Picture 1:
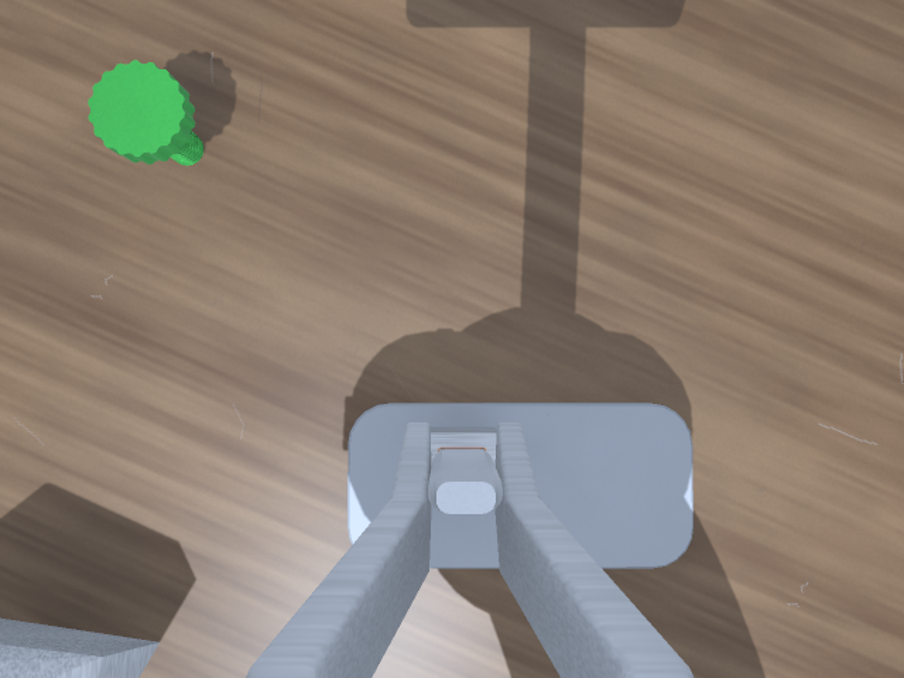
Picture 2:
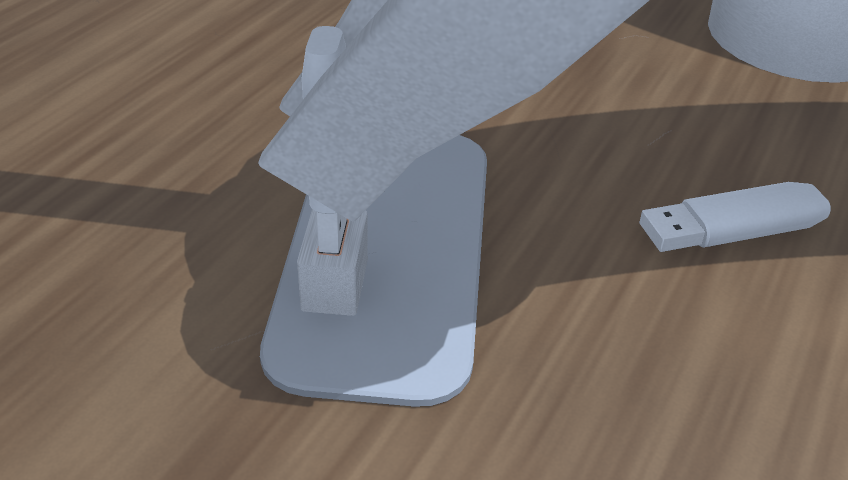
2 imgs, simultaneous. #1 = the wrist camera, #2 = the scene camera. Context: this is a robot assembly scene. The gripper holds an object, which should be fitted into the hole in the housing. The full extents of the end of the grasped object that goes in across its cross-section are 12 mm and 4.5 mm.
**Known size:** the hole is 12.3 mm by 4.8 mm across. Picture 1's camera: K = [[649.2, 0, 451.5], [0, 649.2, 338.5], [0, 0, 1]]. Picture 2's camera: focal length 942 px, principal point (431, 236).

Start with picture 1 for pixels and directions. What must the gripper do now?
It's lined up and straight, so push it straight in.
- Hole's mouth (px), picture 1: (462, 457)
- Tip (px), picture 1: (461, 457)
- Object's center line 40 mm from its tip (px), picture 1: (464, 487)
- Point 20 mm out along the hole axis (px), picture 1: (463, 470)
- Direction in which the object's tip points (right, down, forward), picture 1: [0.00, 0.03, 1.00]
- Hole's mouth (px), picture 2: (333, 236)
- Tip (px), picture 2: (332, 235)
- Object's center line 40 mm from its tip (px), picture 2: (326, 82)
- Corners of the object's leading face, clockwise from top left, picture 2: (327, 218), (346, 219), (338, 254), (318, 252)
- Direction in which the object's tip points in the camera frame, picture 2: [-0.04, 0.76, 0.65]
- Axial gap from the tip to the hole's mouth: 0.2 mm
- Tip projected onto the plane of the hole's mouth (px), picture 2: (333, 236)
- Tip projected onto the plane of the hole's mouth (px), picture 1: (461, 457)
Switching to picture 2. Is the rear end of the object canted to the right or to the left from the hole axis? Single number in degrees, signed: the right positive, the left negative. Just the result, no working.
0
